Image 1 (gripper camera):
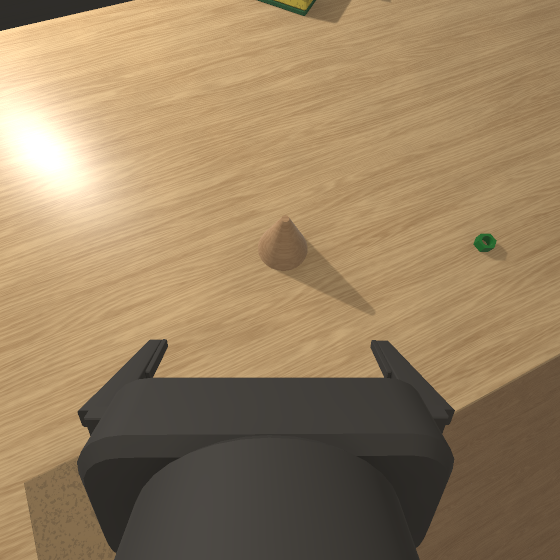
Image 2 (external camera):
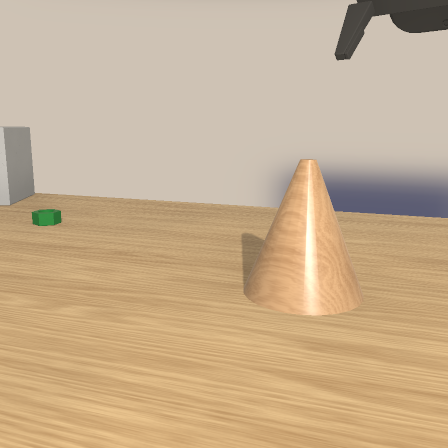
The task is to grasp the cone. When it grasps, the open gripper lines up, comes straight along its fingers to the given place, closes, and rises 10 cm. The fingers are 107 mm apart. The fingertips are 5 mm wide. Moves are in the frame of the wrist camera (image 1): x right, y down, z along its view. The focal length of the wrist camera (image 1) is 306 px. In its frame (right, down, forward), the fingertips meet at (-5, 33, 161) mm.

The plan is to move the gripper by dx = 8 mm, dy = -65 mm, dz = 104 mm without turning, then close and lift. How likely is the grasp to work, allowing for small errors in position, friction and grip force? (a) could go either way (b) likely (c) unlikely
c

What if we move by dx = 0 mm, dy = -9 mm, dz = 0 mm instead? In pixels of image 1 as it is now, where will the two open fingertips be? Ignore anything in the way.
(167, 325) and (370, 326)

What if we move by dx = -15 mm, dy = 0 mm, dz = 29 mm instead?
(160, 333) and (332, 333)

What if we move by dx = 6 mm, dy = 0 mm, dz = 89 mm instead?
(215, 320) and (345, 321)
